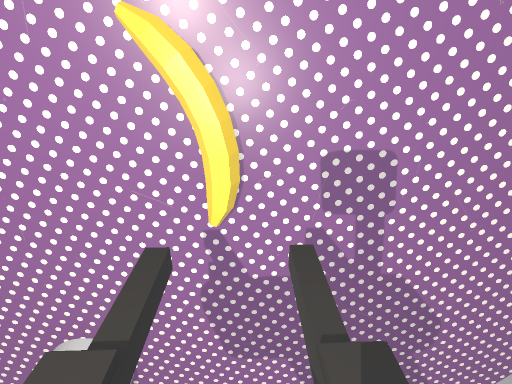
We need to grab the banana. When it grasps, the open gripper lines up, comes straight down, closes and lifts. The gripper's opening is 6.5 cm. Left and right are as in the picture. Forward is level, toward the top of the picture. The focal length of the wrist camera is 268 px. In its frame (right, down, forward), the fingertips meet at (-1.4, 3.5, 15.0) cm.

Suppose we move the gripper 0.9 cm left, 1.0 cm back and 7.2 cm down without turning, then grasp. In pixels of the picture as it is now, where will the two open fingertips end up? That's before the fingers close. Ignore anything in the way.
(184, 210) and (264, 209)

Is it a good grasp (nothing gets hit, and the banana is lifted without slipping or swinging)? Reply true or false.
true
